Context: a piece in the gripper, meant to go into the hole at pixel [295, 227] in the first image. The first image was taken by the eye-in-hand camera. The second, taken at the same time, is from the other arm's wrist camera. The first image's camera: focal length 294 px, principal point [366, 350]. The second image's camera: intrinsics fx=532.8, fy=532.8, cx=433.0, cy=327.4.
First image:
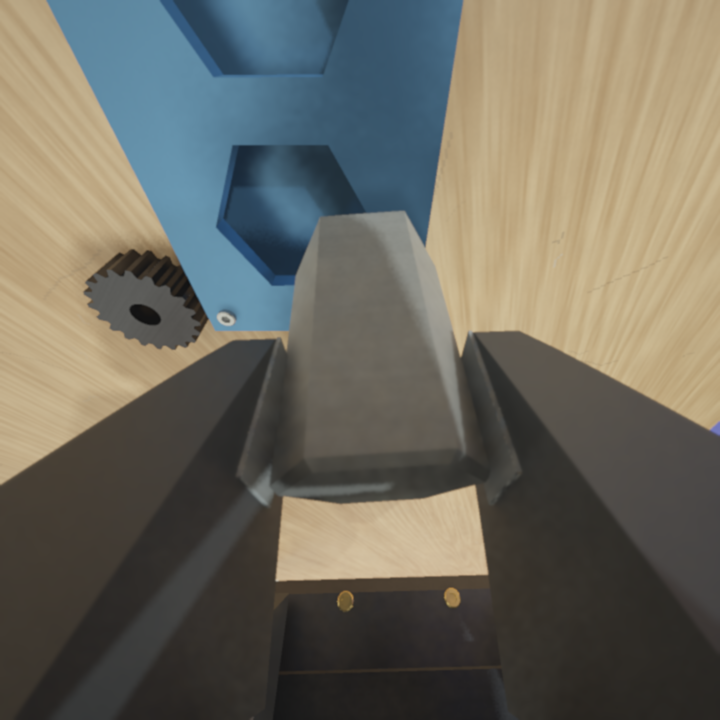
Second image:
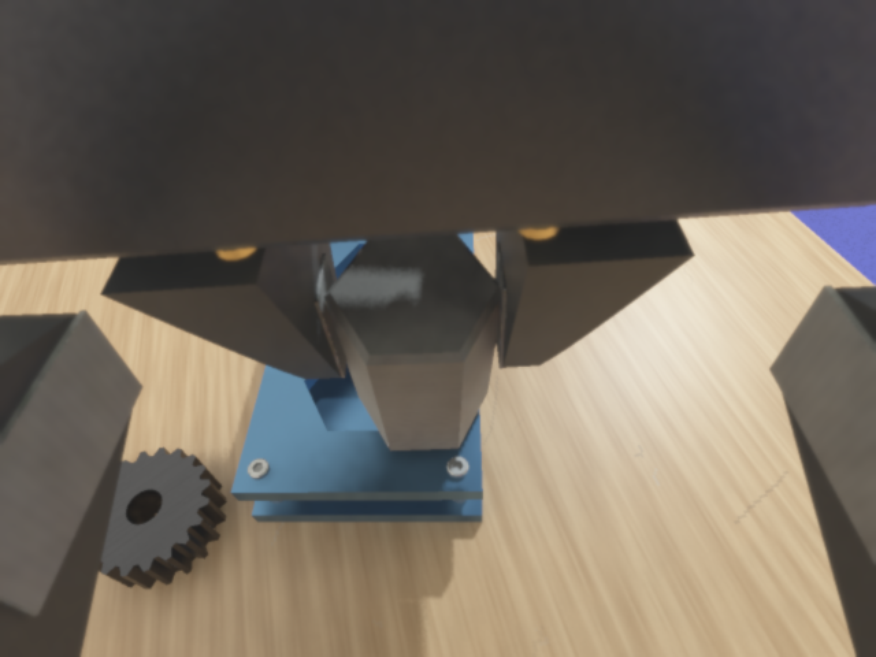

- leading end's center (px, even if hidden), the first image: [365, 267]
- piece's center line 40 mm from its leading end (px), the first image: [378, 445]
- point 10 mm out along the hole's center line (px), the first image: [286, 250]
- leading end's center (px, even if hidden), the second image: [423, 396]
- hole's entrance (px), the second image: [368, 379]
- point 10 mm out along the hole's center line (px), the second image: [361, 357]
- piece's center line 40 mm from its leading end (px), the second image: [415, 308]
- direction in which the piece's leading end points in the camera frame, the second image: [0.02, 0.51, 0.86]
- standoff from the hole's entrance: 3 mm
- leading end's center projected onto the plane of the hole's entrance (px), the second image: [424, 404]
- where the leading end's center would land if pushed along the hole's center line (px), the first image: [365, 259]

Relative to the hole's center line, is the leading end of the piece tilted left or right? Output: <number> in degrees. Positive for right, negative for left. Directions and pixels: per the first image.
-5

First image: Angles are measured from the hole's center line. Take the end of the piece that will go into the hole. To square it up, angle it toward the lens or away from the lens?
Away from the lens

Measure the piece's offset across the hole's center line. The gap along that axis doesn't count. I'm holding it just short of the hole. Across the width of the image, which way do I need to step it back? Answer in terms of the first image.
To the left.

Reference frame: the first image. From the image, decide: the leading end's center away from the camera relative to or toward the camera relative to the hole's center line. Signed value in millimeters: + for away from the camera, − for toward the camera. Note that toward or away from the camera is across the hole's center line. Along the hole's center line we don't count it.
+4

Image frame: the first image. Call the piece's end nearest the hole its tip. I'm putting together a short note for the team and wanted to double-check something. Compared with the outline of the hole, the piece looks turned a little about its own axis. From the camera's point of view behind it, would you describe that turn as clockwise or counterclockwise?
Counterclockwise

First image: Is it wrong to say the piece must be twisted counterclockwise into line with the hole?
Yes

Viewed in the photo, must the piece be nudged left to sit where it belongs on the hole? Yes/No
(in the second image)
Yes
